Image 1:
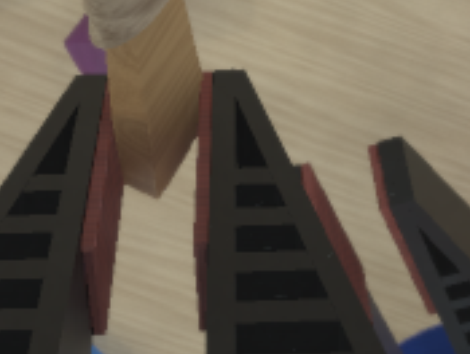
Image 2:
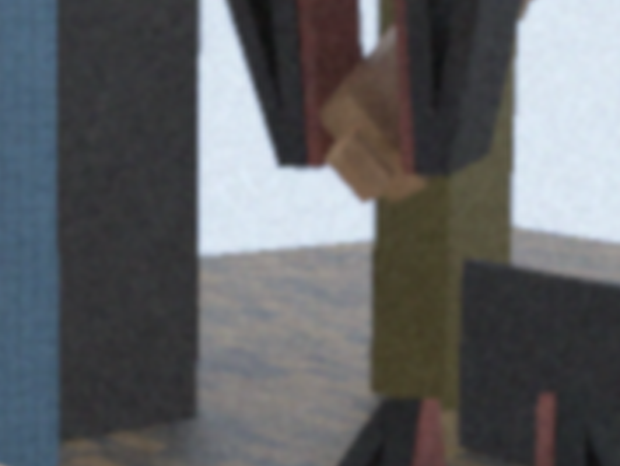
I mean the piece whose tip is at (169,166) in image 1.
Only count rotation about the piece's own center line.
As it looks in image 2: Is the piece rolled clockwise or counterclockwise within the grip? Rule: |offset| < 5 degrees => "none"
Counterclockwise

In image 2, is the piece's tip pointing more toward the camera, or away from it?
Toward
